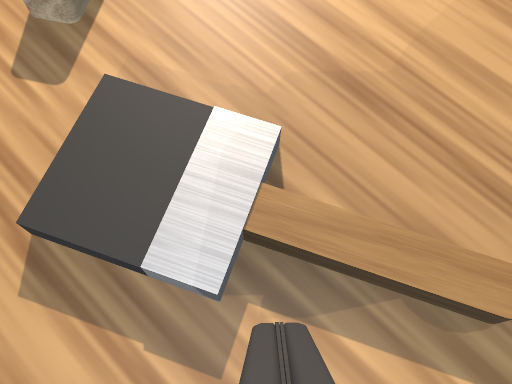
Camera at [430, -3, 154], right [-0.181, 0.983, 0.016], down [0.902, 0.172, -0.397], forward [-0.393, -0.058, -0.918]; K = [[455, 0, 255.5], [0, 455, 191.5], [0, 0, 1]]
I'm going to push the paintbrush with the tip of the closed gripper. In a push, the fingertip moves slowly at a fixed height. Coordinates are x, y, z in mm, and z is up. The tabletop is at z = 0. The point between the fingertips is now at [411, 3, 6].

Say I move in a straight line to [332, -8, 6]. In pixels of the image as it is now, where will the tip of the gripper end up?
[282, 113]

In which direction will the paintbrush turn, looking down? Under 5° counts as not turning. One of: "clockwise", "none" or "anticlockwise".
anticlockwise

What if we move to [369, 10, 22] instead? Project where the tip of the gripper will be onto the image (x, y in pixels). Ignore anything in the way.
[325, 191]

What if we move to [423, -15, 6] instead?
[214, 356]
